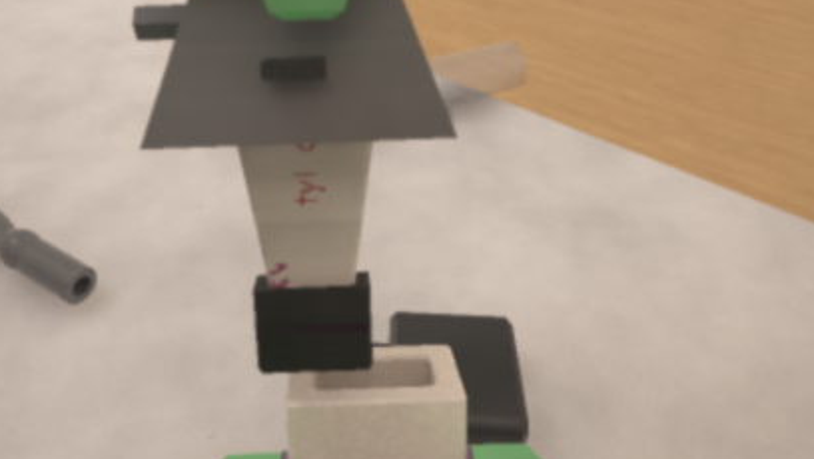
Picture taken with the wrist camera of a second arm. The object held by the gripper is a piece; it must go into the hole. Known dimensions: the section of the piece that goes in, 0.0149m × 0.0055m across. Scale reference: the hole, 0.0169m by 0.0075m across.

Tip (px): (316, 361)
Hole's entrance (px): (372, 371)
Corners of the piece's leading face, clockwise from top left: (264, 353), (368, 349), (370, 370), (260, 374)
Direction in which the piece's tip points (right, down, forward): [0.04, 0.98, 0.21]
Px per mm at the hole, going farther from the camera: 3.9
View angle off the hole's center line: 59°
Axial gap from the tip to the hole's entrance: 4.2 mm
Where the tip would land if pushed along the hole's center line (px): (317, 390)

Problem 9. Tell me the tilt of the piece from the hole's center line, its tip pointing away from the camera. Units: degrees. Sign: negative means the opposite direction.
0

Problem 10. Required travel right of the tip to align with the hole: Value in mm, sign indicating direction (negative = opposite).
7.6

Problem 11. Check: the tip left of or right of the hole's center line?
Left

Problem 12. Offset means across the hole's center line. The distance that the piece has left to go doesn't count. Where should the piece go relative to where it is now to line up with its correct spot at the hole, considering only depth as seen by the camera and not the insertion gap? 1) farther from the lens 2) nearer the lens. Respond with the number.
1

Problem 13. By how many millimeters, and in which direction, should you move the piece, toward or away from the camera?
4.0 mm away from the camera
